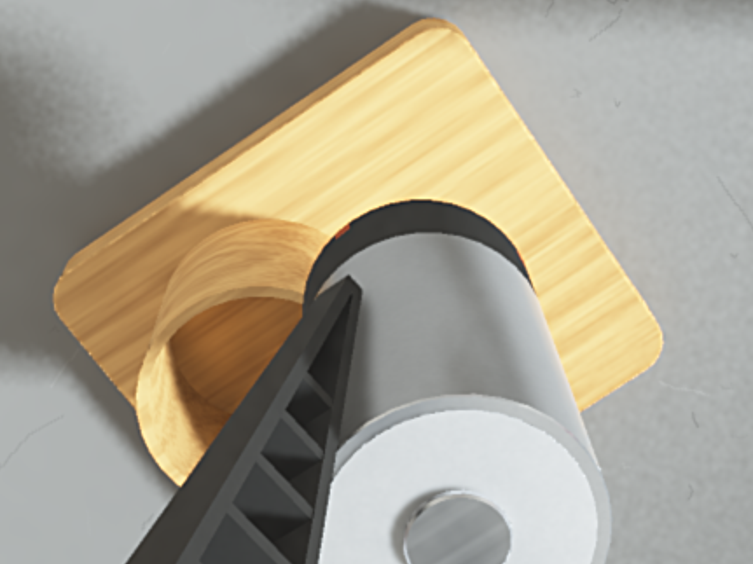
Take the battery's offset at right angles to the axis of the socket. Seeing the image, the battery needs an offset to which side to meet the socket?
The left
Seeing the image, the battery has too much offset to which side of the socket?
The right
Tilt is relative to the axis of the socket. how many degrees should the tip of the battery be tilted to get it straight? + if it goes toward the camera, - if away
-3°
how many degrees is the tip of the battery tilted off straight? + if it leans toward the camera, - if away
+3°
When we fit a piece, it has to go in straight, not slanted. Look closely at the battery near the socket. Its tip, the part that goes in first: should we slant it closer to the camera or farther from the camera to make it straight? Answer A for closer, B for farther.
B
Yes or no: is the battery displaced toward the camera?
Yes
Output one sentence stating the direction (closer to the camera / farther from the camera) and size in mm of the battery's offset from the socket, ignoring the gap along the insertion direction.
The battery is 18.7 mm closer to the camera.
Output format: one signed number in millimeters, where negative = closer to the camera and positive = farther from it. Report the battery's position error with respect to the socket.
-18.7
